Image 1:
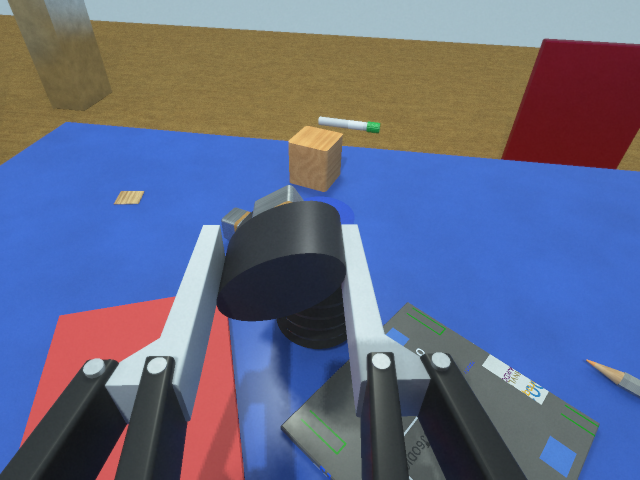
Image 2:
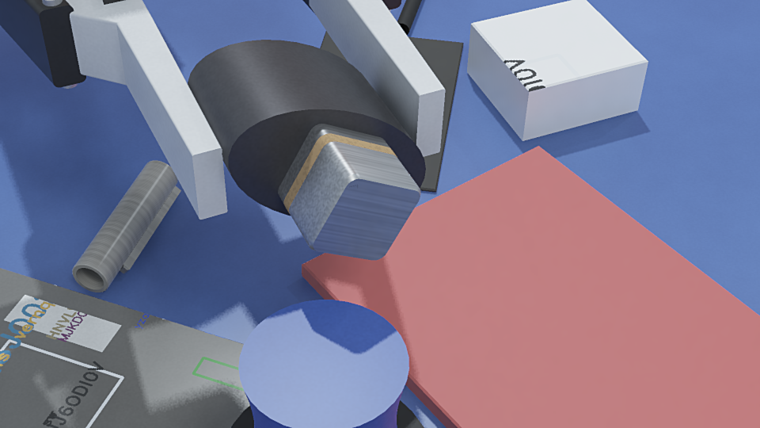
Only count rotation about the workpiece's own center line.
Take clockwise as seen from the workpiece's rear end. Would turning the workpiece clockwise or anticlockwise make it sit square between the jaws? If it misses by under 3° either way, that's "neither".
clockwise
